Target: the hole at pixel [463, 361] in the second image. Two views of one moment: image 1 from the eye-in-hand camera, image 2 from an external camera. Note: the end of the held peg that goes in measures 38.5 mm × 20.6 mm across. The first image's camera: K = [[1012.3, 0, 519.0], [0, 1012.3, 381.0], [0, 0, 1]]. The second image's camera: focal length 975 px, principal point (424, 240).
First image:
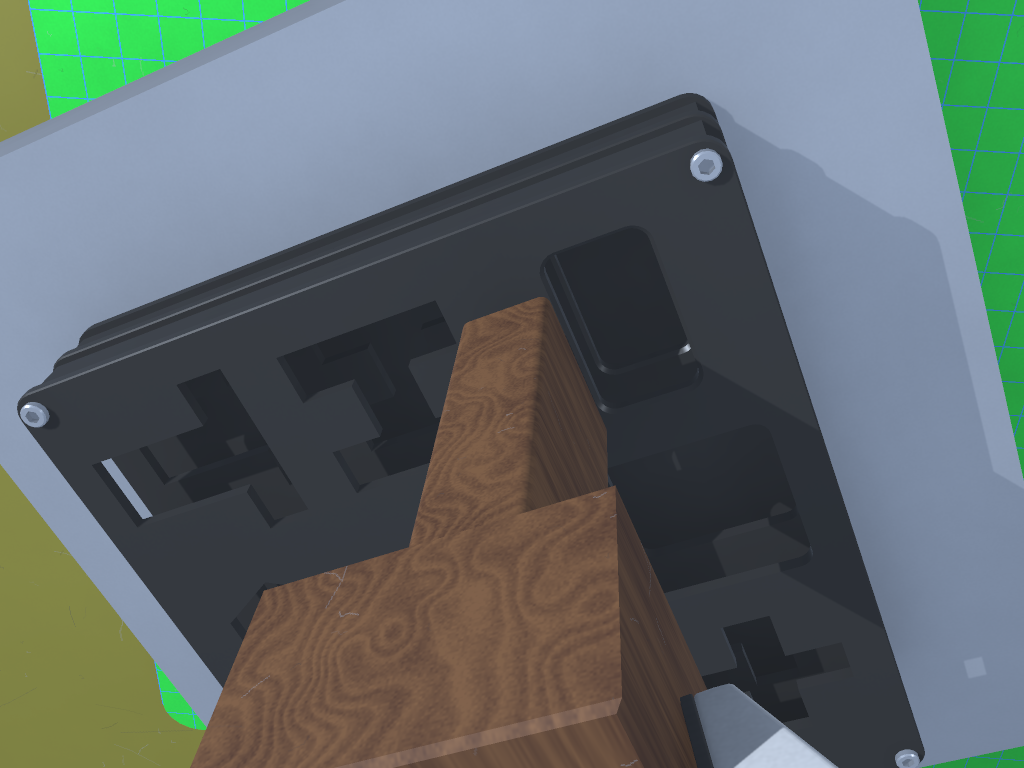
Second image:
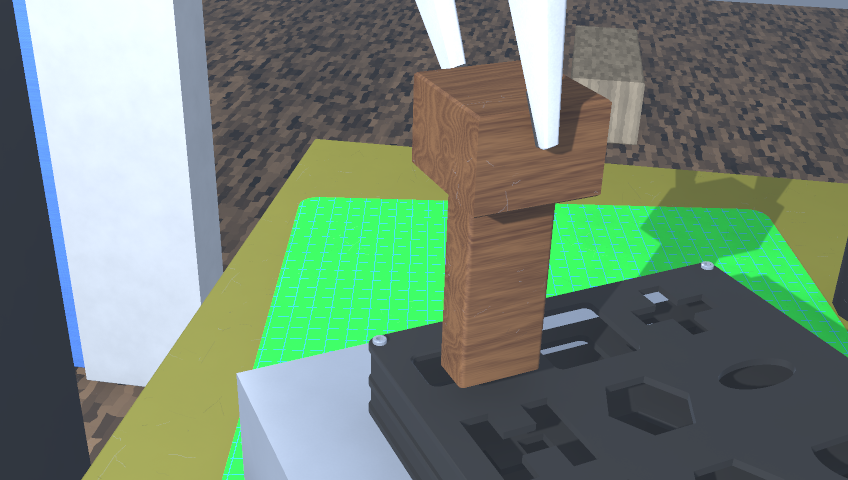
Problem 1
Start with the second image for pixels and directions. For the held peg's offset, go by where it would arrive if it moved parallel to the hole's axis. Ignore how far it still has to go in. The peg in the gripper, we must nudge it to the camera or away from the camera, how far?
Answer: Away from the camera, 18.0 mm.
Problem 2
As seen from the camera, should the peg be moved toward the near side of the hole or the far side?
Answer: far
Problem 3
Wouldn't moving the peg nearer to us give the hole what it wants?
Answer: No
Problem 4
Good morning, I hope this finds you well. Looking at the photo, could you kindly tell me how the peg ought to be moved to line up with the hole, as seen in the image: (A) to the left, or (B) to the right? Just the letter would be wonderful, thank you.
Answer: A
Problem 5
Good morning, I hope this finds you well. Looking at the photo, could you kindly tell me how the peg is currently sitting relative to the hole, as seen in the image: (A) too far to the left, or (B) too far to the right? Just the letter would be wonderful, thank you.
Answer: B
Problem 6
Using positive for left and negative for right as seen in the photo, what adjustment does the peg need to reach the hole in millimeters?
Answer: +11.6 mm
